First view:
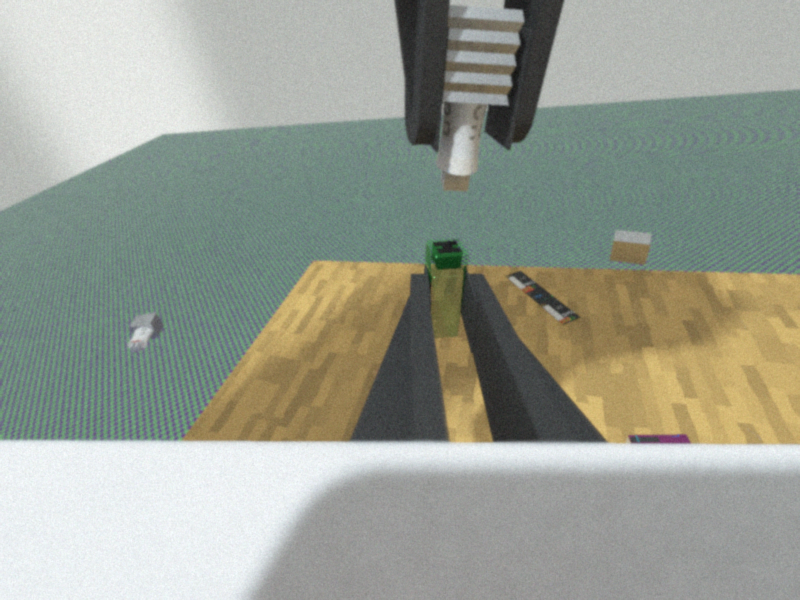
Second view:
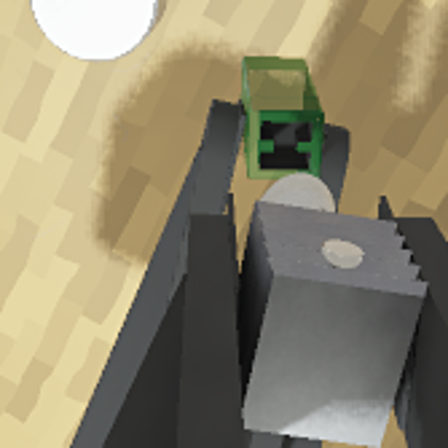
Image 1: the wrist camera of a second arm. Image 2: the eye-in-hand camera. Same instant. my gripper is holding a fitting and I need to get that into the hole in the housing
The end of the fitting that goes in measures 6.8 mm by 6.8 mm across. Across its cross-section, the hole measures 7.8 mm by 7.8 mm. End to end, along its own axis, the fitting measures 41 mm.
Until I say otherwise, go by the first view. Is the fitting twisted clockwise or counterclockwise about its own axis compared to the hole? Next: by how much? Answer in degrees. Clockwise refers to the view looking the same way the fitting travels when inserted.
9° clockwise
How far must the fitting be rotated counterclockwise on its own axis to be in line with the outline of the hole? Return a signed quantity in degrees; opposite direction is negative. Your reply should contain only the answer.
9
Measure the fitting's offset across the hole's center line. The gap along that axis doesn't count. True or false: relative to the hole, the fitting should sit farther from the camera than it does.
True
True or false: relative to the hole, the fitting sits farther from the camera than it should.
False
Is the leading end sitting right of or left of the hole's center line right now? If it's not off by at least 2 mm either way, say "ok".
ok
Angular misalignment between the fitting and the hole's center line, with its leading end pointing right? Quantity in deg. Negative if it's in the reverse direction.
-2
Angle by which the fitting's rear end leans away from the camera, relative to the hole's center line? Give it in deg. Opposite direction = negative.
1
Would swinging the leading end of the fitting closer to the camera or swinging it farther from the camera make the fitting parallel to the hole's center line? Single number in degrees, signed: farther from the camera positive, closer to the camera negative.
1
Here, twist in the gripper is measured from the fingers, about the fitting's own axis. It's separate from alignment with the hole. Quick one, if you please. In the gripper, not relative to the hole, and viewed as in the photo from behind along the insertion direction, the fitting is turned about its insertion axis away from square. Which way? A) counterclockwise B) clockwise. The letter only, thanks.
B
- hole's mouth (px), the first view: [447, 246]
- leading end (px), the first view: [453, 186]
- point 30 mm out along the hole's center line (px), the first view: [457, 148]
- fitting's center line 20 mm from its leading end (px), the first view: [464, 109]
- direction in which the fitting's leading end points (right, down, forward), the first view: [-0.06, 0.82, 0.57]
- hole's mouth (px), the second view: [285, 146]
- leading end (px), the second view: [287, 214]
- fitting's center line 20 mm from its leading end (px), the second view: [304, 277]
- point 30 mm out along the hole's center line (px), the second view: [302, 221]
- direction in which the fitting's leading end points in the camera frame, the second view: [-0.02, -0.42, 0.91]
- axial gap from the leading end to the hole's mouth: 20.5 mm
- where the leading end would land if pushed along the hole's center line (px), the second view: [277, 164]
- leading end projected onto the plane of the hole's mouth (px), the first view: [446, 251]
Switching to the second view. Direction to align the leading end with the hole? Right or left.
right
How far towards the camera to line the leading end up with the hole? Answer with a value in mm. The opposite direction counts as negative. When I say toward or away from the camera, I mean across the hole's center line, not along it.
2.6
